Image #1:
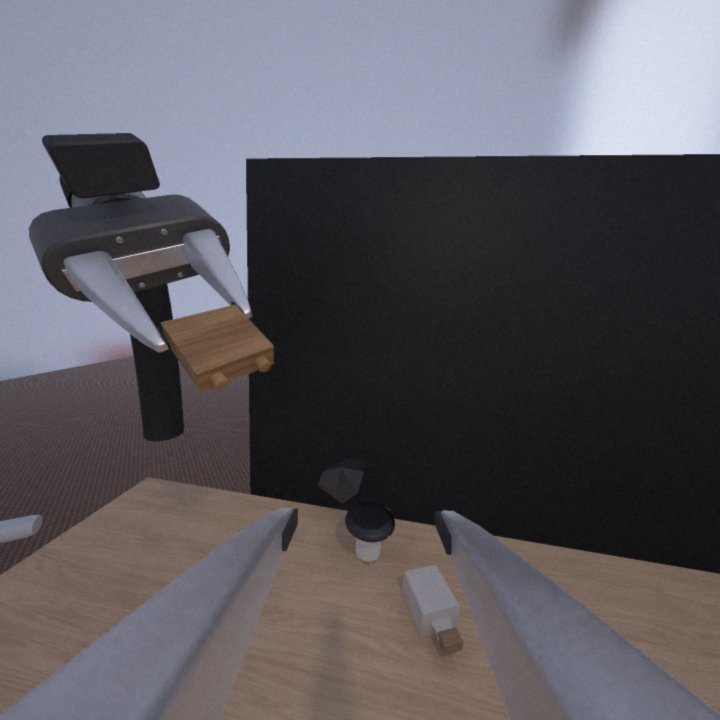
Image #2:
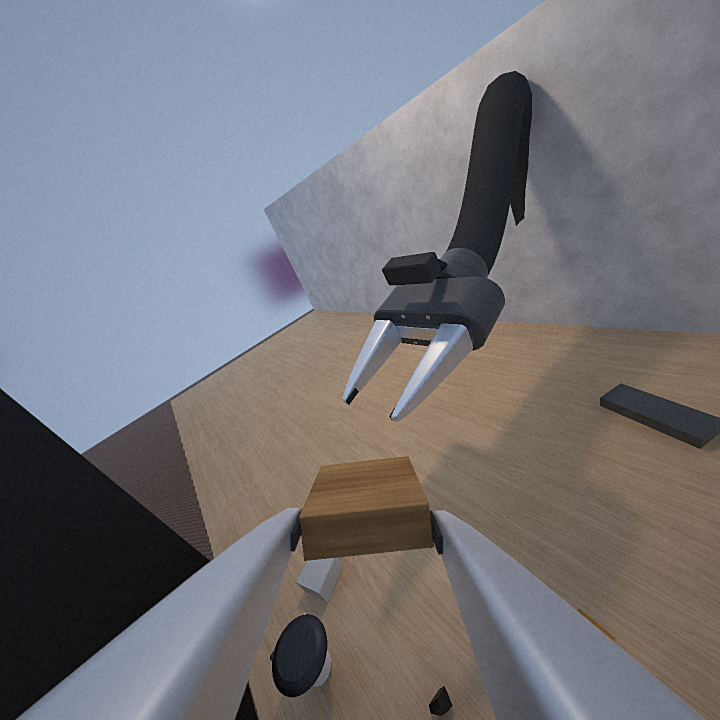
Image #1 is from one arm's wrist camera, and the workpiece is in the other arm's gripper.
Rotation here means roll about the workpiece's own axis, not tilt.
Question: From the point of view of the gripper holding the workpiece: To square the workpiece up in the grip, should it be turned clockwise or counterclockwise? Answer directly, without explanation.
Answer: Clockwise
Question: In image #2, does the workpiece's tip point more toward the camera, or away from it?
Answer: Away
